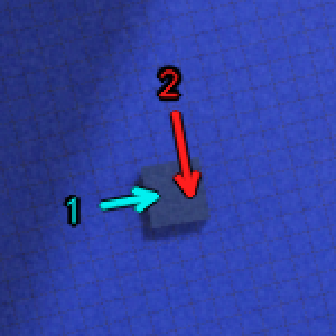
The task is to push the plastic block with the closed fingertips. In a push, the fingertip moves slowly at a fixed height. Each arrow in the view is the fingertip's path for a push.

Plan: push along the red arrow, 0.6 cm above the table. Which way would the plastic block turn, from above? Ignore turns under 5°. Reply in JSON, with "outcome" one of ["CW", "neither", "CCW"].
{"outcome": "CW"}
